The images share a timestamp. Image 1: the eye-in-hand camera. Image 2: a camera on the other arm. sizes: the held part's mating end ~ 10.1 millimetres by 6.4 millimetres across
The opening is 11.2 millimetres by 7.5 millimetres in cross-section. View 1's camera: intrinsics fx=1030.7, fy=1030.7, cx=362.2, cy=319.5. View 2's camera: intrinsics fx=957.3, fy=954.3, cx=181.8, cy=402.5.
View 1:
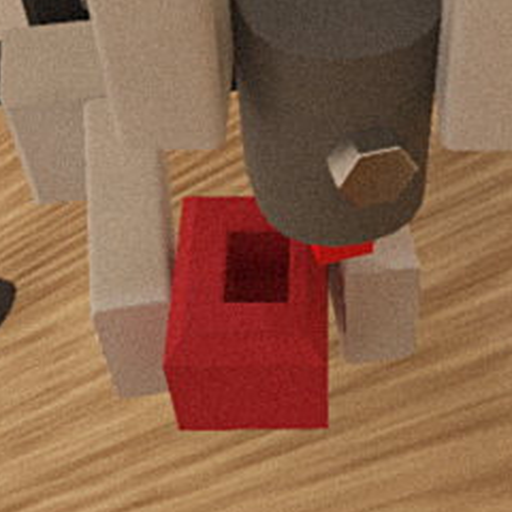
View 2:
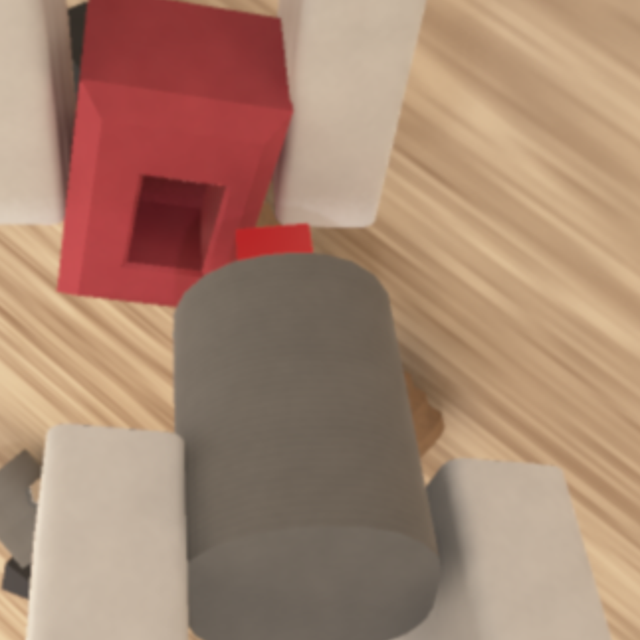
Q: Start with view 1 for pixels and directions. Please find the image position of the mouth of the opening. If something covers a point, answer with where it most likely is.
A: (257, 263)
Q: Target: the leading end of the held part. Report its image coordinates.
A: (333, 229)
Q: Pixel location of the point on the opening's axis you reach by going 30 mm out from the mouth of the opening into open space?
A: (233, 57)
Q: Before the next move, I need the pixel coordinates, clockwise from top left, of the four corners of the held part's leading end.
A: (296, 206), (346, 195), (371, 253), (319, 265)
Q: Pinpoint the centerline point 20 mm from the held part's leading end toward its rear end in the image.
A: (333, 94)
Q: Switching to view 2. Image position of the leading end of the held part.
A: (274, 263)
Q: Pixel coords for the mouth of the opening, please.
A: (174, 228)
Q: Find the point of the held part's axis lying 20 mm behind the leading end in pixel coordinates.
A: (292, 447)
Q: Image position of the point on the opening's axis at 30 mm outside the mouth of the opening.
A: (172, 508)
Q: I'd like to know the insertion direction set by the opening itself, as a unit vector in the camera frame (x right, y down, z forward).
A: [0.00, -0.81, 0.58]
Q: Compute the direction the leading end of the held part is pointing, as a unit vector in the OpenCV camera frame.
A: [-0.02, -0.81, 0.58]
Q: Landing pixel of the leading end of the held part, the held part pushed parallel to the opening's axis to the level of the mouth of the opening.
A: (271, 230)
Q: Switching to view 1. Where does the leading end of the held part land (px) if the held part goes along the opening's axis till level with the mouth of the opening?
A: (334, 254)
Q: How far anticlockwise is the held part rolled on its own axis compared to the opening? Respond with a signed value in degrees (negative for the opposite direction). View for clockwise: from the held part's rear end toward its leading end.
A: 17
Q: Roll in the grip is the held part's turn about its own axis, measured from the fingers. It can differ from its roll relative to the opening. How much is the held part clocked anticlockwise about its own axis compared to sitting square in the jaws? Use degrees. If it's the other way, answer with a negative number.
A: 17
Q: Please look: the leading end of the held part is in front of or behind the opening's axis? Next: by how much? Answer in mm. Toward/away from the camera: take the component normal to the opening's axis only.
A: behind, 0.7 mm
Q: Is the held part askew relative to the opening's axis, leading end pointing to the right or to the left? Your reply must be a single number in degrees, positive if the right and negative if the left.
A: -1
